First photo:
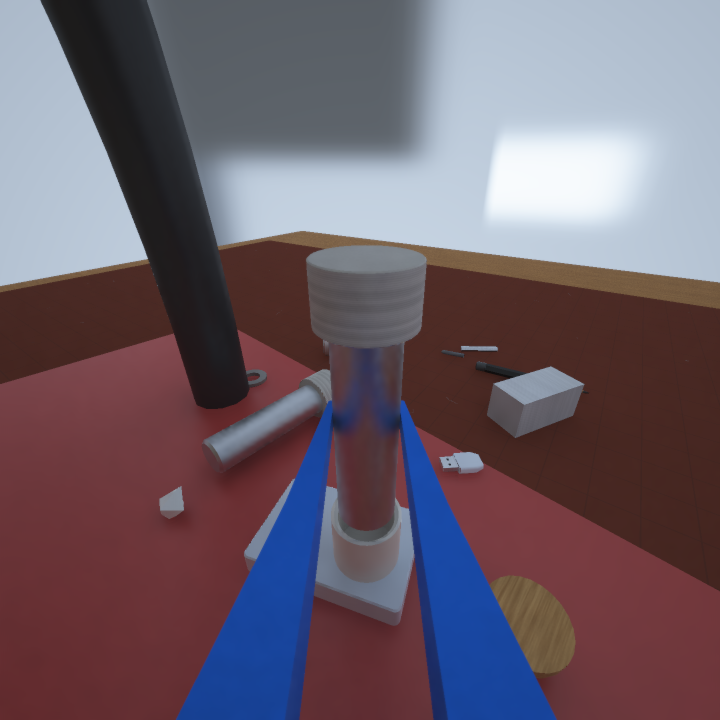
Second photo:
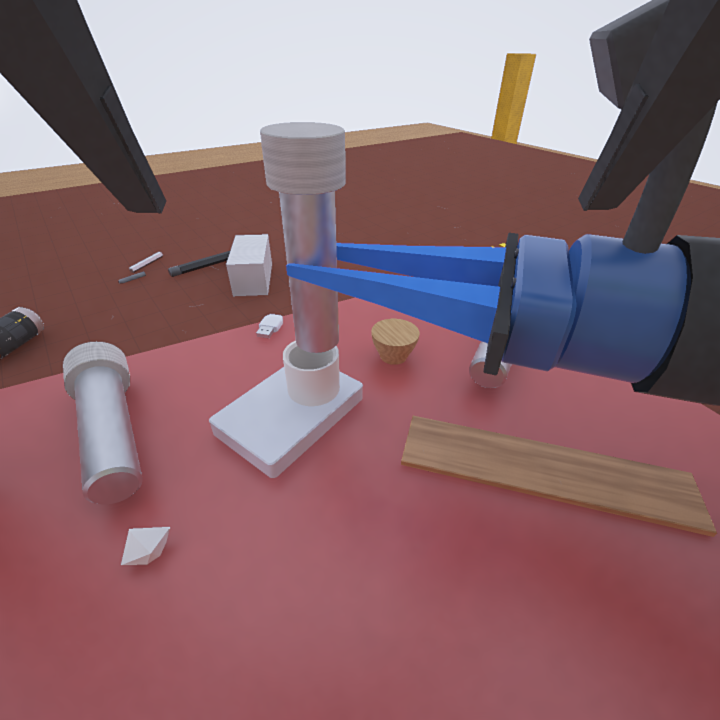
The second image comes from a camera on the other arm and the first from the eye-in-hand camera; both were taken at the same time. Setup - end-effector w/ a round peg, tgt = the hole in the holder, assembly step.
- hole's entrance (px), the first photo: x=366, y=512
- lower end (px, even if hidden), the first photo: x=366, y=508
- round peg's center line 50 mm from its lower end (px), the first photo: x=366, y=430
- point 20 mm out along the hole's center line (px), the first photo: x=366, y=486
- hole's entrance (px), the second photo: x=310, y=353
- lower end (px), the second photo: x=317, y=342
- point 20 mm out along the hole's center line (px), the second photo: x=308, y=328
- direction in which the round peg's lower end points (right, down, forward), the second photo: [-0.02, 0.78, 0.62]
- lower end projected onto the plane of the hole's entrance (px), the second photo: x=318, y=354
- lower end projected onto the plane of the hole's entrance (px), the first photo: x=366, y=521
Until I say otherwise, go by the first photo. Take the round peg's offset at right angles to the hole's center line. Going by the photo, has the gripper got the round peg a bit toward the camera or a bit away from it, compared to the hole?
A bit toward the camera, 5.7 mm.
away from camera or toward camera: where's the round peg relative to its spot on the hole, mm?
toward camera, 5.7 mm
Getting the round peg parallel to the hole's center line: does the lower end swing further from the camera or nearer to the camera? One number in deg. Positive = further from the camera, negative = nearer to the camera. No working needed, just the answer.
0.0
